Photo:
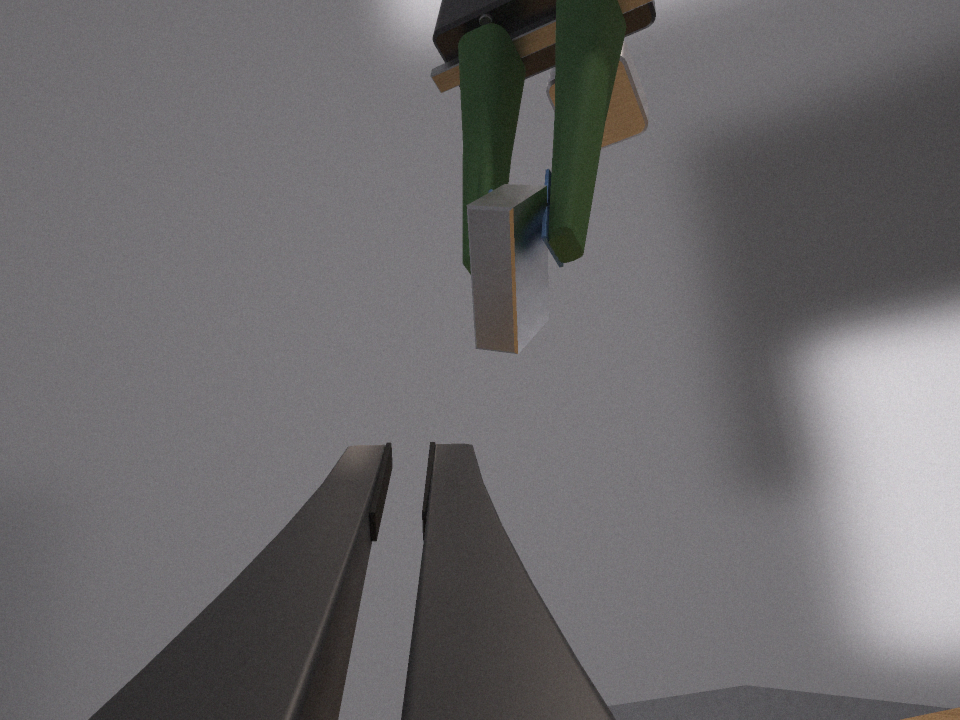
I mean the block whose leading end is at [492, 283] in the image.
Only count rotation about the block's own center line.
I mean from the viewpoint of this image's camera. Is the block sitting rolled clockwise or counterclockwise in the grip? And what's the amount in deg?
clockwise, 19.3 degrees
